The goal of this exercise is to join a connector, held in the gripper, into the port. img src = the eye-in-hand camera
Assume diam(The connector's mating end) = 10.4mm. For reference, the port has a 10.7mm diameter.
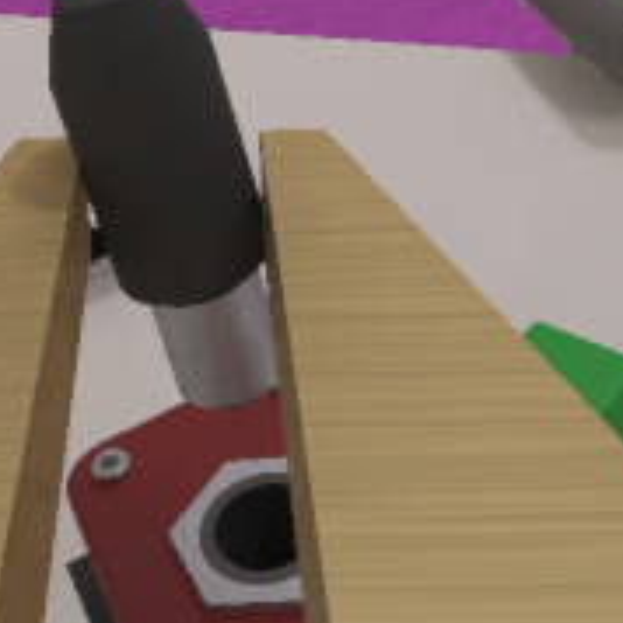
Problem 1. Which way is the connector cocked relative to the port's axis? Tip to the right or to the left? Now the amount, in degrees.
Right, 2°
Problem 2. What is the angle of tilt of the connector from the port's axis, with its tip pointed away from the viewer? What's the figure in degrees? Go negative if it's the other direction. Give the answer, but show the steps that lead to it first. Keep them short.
Tip at (236, 383)
30 mm back along its center line: (143, 100)
If it were straight, that would be at (156, 110)
The difference has a component of 14.7 px away from the viewer
At about 5.8 px/mm, that's 14.7 / 5.8 = 2.5 mm
Its top leans asin(2.5 / 30) = 5° that way, so its tip points toward the viewer
=> -5
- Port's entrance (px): (267, 526)
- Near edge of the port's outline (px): (279, 568)
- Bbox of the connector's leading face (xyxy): [198, 357, 273, 409]
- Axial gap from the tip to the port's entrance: 17.9 mm
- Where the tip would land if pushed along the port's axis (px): (276, 523)
